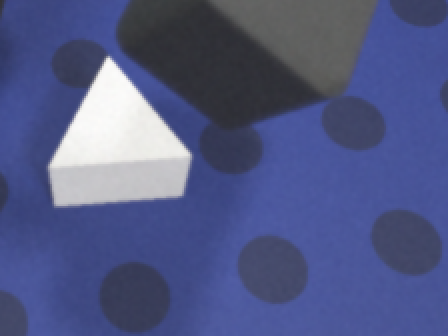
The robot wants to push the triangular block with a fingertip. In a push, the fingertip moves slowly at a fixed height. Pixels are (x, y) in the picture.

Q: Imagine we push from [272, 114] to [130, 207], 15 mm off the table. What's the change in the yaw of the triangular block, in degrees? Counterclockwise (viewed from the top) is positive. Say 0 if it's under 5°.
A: -69
